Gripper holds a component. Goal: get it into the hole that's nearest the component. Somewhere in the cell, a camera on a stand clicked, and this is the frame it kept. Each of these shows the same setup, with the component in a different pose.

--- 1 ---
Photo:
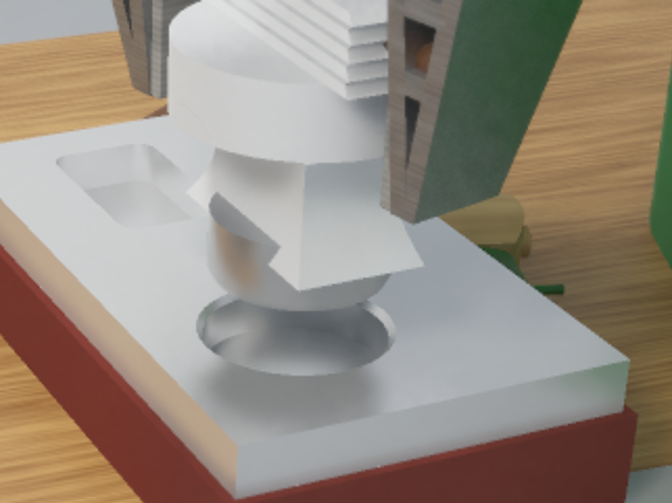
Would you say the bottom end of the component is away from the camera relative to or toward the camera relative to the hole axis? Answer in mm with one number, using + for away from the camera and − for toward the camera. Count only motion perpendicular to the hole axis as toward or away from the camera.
0.0

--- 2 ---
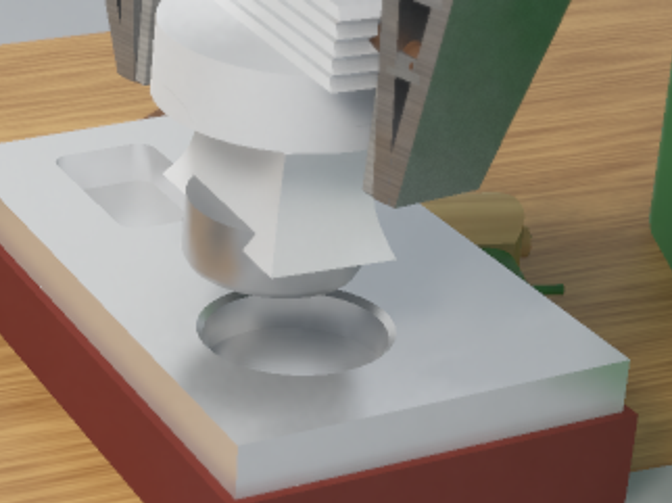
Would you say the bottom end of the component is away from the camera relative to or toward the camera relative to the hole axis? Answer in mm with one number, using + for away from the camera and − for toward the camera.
3.4

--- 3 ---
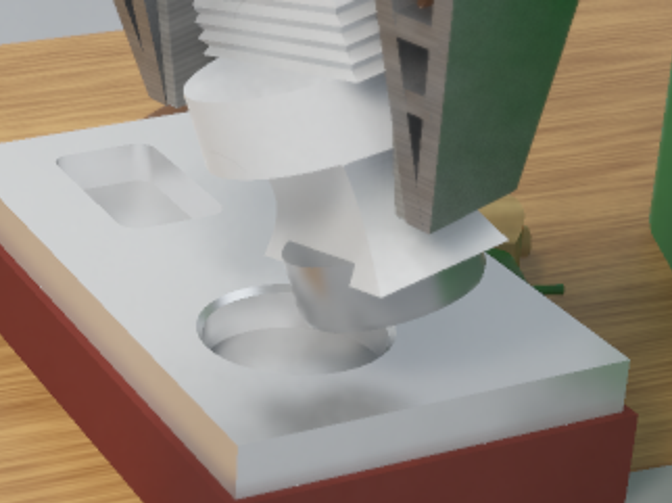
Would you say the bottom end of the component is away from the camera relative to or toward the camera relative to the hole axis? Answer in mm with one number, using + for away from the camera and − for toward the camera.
-11.4

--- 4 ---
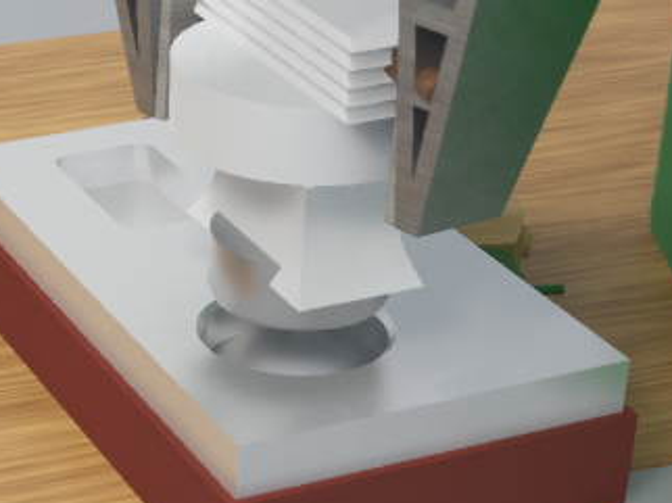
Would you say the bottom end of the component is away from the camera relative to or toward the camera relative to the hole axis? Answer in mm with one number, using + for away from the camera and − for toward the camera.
0.3

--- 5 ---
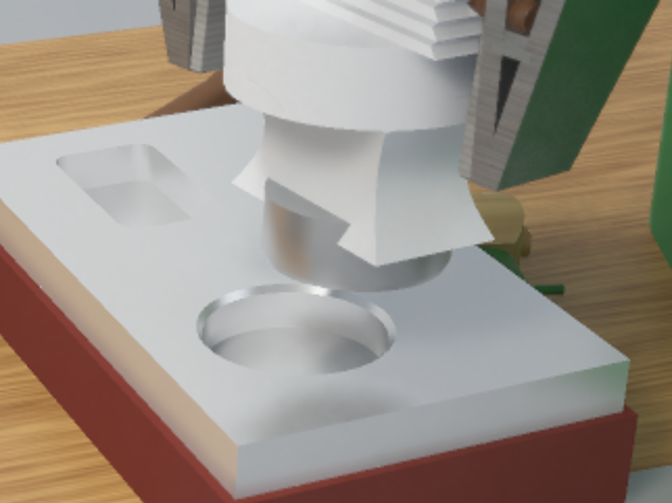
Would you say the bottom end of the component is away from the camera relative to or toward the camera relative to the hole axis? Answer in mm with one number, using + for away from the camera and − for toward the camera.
-5.4

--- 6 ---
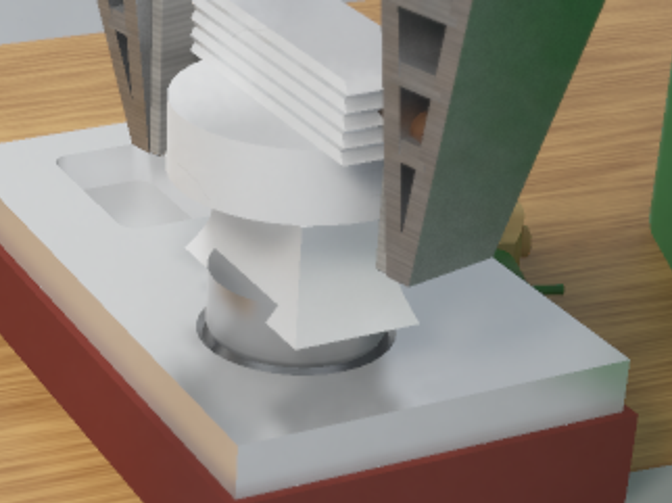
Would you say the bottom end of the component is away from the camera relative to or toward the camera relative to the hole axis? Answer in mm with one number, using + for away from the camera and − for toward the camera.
-0.1

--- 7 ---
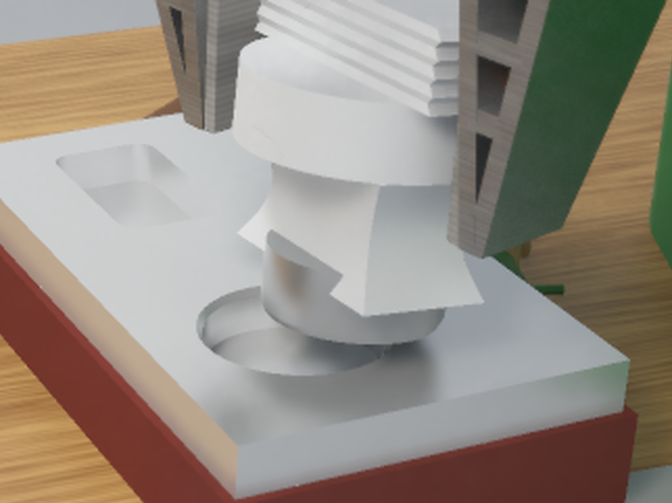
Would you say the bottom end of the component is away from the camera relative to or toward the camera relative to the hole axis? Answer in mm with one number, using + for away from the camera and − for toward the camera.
-2.6

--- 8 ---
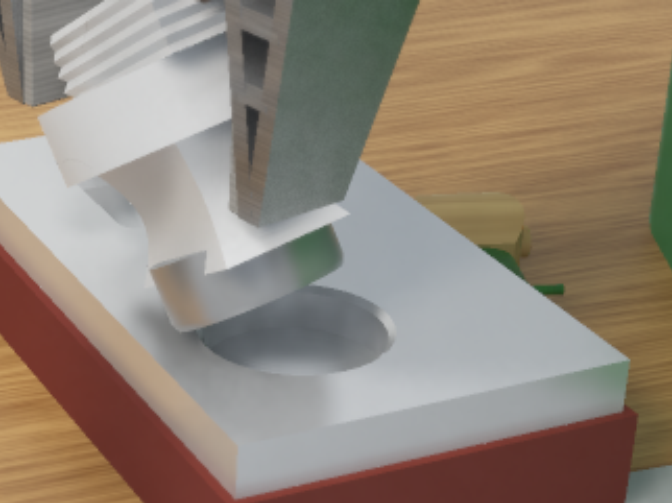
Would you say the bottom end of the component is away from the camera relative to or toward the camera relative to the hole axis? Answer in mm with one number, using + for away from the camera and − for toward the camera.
-4.3
